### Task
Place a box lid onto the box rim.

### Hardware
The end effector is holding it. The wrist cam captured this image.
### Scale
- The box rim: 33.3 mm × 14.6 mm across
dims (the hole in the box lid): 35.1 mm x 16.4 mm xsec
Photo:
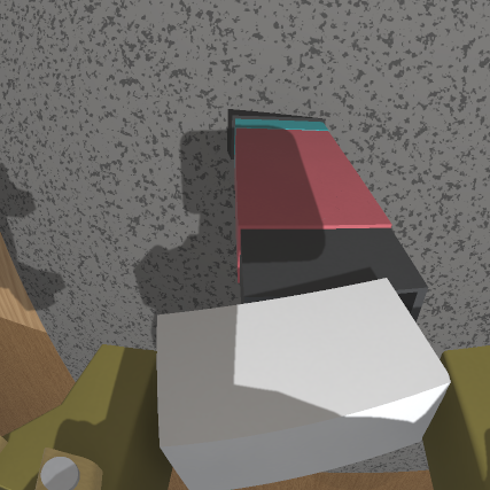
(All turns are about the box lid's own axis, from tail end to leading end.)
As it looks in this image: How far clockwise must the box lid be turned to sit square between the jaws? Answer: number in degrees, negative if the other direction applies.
0
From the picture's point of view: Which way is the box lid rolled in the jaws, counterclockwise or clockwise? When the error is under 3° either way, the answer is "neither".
neither
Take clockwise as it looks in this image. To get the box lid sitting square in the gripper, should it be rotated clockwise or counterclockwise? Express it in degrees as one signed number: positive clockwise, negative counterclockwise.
0
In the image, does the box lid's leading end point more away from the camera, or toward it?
Away
